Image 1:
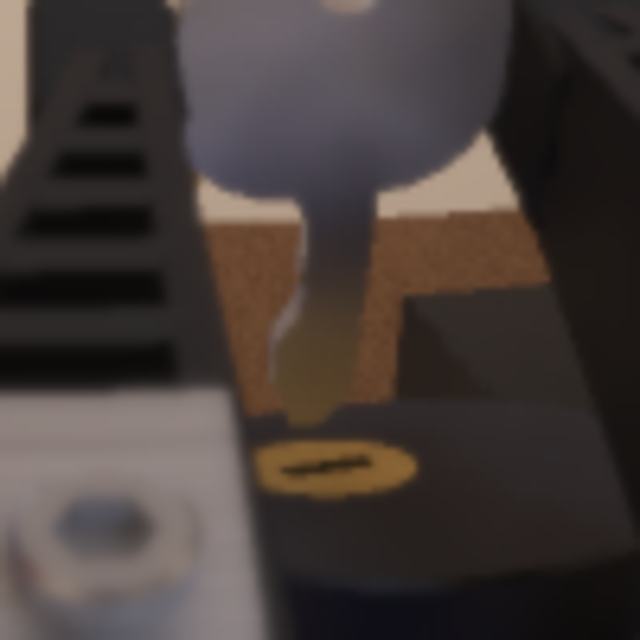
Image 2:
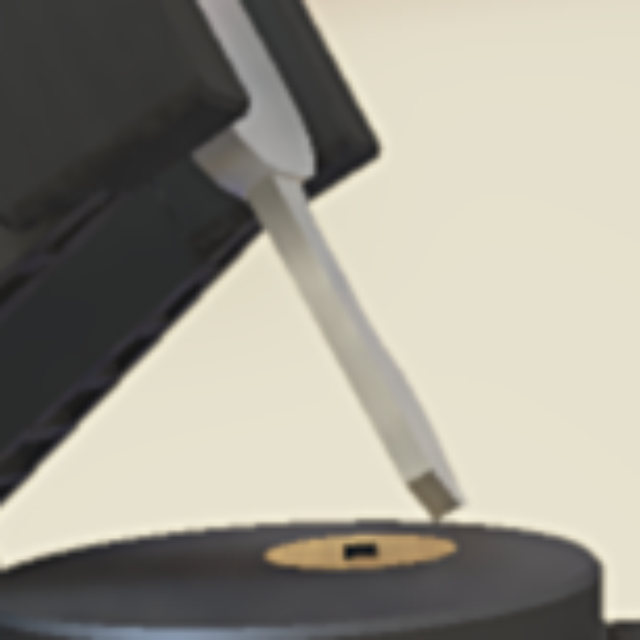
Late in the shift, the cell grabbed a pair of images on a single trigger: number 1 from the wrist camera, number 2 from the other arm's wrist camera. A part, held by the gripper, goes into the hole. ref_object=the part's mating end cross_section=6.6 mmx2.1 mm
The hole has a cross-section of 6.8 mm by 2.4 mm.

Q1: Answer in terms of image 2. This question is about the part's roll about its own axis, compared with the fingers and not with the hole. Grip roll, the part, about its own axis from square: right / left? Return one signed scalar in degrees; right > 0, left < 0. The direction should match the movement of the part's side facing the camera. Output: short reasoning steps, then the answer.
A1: Across its tip, its midline runs from (437, 520) to (465, 505)
Square in the fingers, that would run from (437, 520) to (465, 505)
So it's rolled about 0°
Answer: 0
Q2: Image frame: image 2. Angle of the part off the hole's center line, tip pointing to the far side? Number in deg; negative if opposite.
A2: -10
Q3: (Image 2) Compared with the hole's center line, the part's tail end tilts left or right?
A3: Left
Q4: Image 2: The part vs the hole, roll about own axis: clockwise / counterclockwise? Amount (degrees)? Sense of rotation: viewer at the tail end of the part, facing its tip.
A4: 15 deg clockwise
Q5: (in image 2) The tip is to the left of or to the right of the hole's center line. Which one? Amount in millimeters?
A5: 6.1 mm right
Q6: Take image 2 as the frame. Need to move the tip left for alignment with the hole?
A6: Yes
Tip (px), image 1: (301, 416)
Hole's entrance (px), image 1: (328, 467)
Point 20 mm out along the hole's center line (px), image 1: (343, 218)
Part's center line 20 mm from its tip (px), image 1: (323, 228)
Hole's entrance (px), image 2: (360, 551)
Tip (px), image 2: (451, 512)
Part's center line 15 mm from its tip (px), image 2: (340, 310)
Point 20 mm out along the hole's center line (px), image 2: (345, 239)
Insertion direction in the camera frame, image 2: [0.05, 0.96, 0.27]
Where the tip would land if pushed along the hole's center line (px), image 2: (452, 548)
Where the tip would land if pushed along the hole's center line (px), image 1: (299, 443)
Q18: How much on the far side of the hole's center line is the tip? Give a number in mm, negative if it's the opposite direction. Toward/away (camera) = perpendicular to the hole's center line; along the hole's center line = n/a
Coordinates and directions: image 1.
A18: 5.7
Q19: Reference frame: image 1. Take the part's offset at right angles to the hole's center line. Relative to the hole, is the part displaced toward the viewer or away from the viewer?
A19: Away from the viewer
